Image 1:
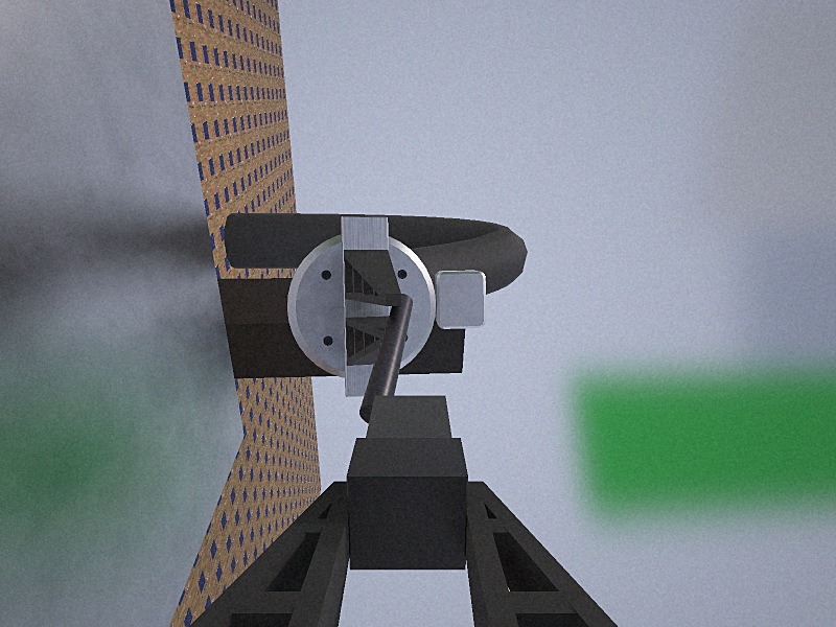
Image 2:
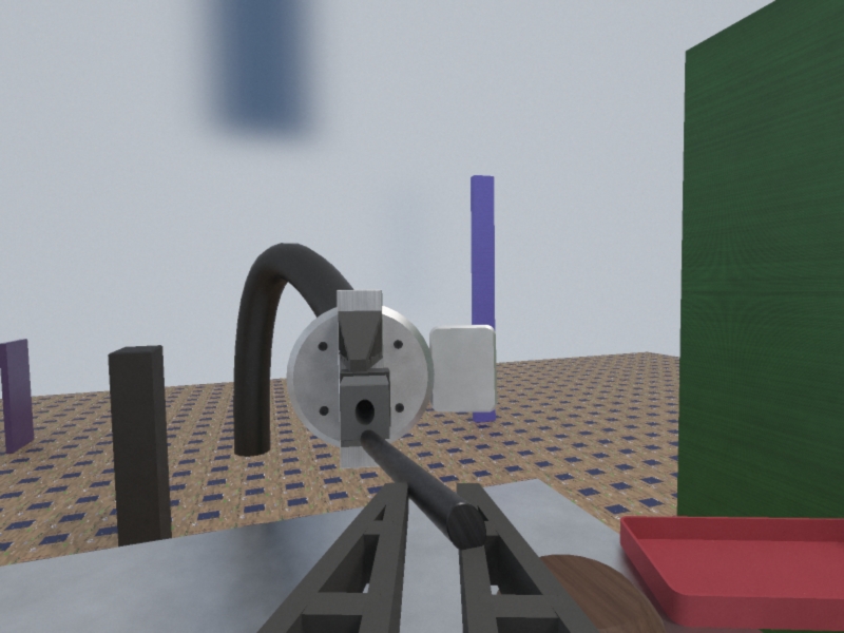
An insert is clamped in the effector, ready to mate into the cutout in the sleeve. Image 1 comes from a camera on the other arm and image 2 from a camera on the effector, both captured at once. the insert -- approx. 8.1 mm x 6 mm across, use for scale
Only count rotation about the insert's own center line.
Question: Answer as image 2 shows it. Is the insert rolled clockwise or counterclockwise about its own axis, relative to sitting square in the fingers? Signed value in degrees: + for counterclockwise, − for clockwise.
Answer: 28.0

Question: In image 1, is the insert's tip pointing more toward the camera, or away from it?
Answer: Toward
